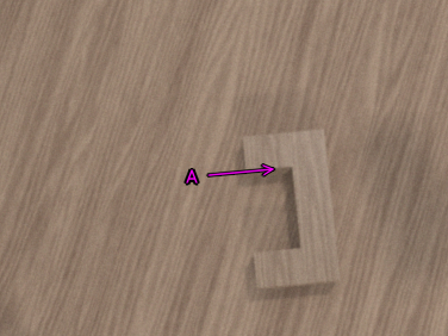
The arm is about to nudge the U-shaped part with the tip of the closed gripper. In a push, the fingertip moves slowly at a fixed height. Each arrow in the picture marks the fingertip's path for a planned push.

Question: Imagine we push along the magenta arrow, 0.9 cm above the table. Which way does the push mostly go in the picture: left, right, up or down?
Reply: right

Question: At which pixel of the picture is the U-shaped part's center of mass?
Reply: [297, 209]

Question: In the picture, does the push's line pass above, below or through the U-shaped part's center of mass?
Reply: Above it

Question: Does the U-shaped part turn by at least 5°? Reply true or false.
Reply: true
